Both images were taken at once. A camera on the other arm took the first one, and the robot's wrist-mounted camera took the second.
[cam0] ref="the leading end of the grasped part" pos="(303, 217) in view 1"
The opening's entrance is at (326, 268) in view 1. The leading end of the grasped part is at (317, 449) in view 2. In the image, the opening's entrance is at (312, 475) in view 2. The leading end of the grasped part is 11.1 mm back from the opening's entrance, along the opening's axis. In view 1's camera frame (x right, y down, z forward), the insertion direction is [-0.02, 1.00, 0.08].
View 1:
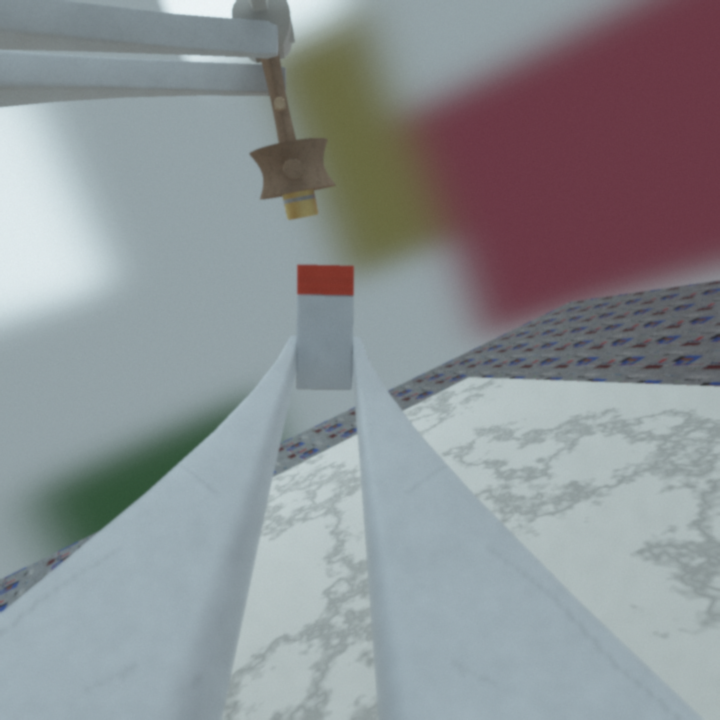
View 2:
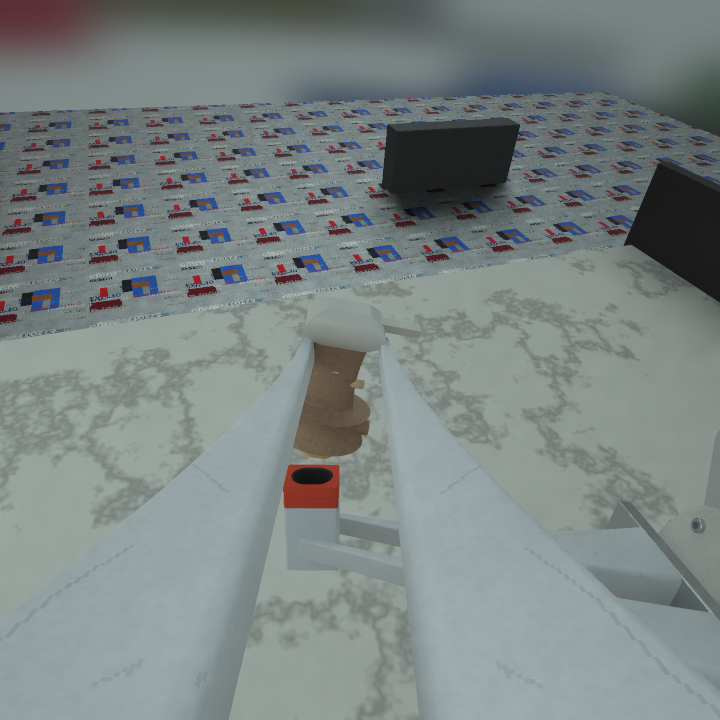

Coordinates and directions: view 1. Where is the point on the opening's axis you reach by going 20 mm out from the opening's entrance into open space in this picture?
(327, 179)
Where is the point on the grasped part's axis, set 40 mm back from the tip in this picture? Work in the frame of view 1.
(261, 17)
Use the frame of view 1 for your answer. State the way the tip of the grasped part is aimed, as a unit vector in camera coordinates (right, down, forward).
[0.18, 0.94, 0.29]
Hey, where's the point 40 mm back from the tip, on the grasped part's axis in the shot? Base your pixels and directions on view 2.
(347, 316)
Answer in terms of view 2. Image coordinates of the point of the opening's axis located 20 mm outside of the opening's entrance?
(310, 410)
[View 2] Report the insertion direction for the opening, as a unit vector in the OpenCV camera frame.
[-0.01, 0.95, 0.31]
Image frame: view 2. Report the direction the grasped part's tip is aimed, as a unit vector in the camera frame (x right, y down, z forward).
[-0.21, 0.84, 0.49]
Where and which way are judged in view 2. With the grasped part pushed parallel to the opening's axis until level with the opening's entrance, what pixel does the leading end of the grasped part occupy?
(317, 486)
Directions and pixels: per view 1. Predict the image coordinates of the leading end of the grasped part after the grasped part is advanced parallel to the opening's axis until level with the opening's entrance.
(302, 266)
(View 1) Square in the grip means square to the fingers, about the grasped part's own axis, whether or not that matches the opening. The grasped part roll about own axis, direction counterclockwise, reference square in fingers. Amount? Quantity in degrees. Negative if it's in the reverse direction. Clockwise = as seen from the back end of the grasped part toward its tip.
+1
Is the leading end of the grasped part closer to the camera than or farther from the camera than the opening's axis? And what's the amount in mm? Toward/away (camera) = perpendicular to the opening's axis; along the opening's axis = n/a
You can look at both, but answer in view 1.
Closer, 1.7 mm
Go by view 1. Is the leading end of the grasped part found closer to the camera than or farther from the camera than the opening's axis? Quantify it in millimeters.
Closer, 1.7 mm
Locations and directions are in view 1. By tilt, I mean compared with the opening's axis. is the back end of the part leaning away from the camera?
no
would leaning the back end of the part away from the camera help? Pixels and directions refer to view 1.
yes
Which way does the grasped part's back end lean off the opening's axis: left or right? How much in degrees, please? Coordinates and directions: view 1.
Left, 12 deg
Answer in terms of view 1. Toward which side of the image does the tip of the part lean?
Right
